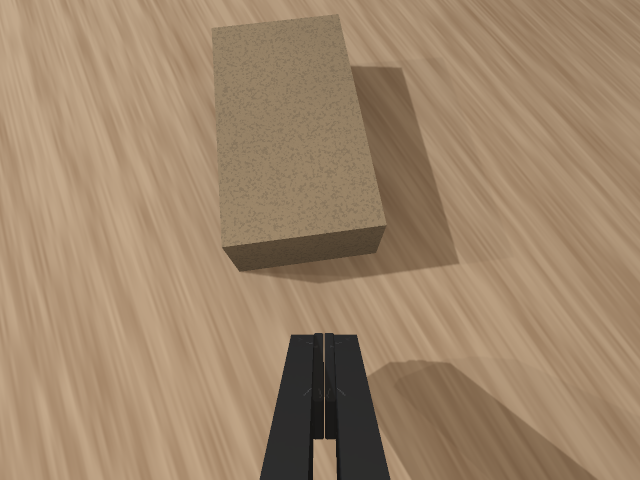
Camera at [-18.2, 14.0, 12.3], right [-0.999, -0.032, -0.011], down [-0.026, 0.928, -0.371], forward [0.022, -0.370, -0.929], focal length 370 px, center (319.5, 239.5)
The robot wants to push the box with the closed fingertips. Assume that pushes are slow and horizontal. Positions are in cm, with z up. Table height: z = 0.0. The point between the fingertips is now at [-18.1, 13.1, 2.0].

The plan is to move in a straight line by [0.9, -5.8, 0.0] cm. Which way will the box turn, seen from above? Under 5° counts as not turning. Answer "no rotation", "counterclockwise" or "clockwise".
no rotation

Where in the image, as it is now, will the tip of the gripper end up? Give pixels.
[302, 163]

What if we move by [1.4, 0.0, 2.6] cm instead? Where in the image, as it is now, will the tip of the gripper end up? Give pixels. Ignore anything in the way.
[256, 337]

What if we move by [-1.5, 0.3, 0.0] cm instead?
[380, 364]
